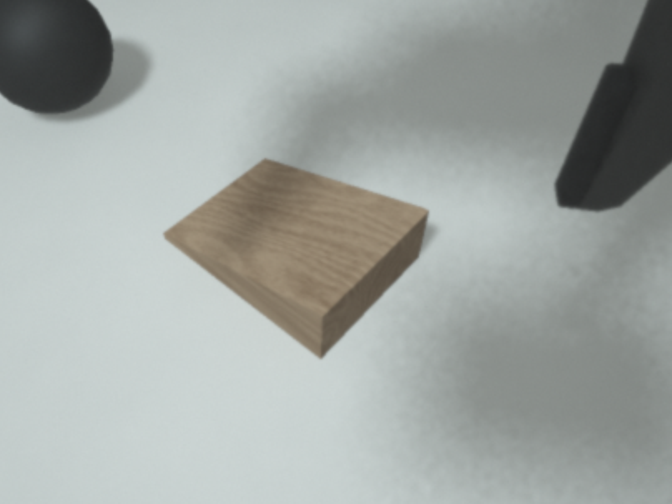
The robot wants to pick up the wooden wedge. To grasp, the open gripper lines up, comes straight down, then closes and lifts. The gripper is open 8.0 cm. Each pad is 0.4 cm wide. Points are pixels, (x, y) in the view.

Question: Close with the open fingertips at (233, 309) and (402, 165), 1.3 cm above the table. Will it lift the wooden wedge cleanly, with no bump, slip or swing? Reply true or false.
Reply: true
